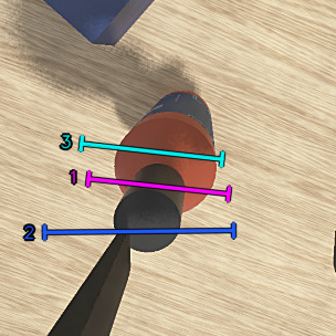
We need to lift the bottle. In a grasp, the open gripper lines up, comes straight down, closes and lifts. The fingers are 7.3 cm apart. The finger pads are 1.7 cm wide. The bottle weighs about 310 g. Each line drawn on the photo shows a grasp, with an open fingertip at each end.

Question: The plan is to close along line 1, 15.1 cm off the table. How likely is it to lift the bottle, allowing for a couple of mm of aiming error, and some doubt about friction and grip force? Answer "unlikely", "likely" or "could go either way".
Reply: likely
